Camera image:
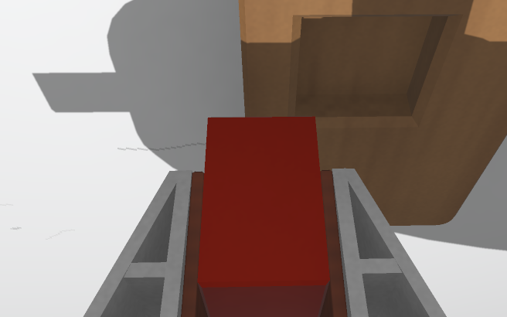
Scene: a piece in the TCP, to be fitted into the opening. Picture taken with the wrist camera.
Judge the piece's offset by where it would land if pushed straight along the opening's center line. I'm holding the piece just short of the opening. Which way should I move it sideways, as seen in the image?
Right.
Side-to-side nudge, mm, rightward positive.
16 mm
